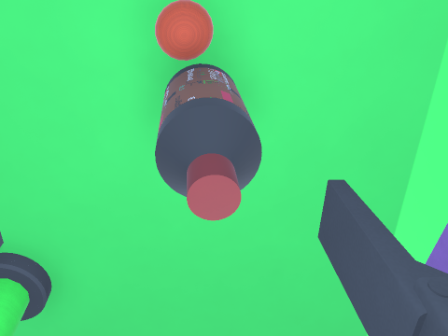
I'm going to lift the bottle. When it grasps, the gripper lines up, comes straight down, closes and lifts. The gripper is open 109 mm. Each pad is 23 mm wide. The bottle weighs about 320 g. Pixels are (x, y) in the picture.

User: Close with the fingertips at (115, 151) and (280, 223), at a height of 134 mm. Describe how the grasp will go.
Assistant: It's held firmly, and lifts cleanly.
